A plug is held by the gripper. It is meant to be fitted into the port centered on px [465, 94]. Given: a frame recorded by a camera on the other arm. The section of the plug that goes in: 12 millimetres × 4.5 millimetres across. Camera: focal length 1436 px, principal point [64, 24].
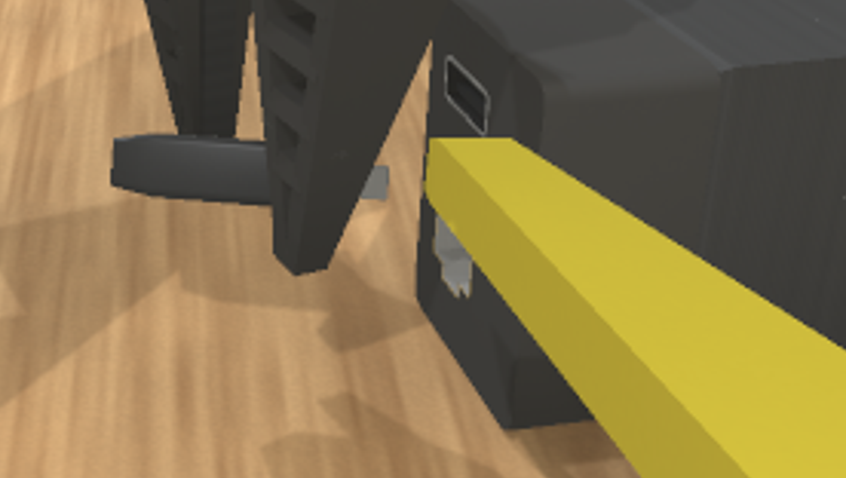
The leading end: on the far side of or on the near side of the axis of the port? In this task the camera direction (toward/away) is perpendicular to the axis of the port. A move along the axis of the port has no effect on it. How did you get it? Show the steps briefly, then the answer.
Leading end at [387, 183], port at [465, 94]
Gap along the axis ≈ 9.9 mm
Pushed straight in, it lands at [458, 176]
Its miss has a component of 17.8 px to the far side
Scale that way ≈ 2.88 px/mm
Offset = 17.8 / 2.88 = 6.2 mm
Answer: Far side
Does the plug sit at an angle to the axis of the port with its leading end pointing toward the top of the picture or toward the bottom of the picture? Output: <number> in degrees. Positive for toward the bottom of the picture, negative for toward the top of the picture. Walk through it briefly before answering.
Leading end at [387, 183]
30 mm back along its center line: [167, 166]
If it were straight, that would be at [169, 205]
The difference has a component of 37.8 px toward the top of the picture
At about 7.41 px/mm, that's 37.8 / 7.41 = 5.1 mm
Its back end leans asin(5.1 / 30) = 10° that way, so its leading end points toward the bottom of the picture
Answer: 10
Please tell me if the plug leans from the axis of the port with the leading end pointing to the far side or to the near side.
Near side
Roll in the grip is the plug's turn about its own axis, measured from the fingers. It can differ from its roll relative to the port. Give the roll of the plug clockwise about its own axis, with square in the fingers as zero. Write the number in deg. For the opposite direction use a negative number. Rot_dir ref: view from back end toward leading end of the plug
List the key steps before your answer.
Across its leading end, its midline runs from [386, 200] to [388, 167]
Square in the fingers, that would run from [386, 198] to [388, 168]
So it's rolled about 29° counterclockwise
Answer: -29
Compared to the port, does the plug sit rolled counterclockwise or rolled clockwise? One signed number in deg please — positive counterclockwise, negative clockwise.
29
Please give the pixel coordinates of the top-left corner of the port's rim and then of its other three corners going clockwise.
[448, 57], [487, 96], [484, 134], [445, 92]
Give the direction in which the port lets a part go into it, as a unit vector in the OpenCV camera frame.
[0.99, -0.08, 0.12]
